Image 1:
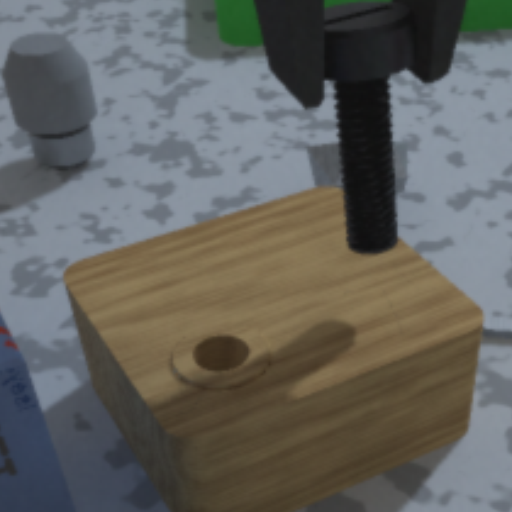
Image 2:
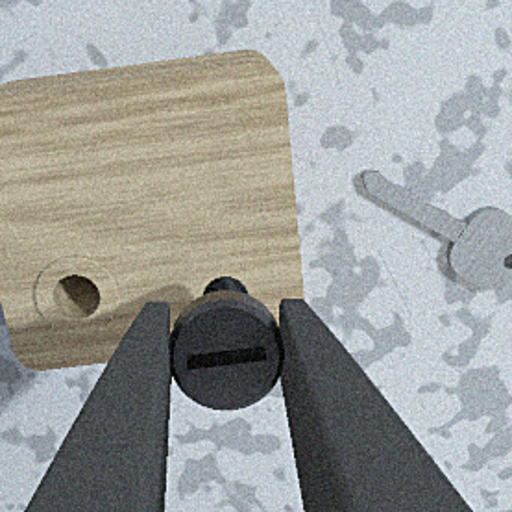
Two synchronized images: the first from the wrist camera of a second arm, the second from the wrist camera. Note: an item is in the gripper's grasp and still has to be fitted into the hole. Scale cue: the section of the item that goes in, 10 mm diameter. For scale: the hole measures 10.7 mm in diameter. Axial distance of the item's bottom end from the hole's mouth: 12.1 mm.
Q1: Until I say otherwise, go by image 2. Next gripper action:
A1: Tilt the item's back end 3° to the right and 8° further from the camera, pivoting on its tip. Move the item 32 mm to the left and 10 mm further from the camera. Then guide it straight in.
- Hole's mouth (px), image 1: (221, 352)
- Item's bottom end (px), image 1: (372, 243)
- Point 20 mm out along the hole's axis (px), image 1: (208, 260)
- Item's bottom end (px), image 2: (225, 298)
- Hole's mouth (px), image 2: (76, 297)
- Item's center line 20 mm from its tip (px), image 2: (225, 324)
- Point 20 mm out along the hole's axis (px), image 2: (62, 334)
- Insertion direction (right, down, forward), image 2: [-0.02, -0.37, 0.93]
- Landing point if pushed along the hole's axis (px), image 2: (223, 277)
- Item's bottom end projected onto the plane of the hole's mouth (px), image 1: (371, 297)
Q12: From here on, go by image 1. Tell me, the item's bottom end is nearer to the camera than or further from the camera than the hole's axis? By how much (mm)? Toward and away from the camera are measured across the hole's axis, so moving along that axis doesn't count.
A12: Further, 15 mm
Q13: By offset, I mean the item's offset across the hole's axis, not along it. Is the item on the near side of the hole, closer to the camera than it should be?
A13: No
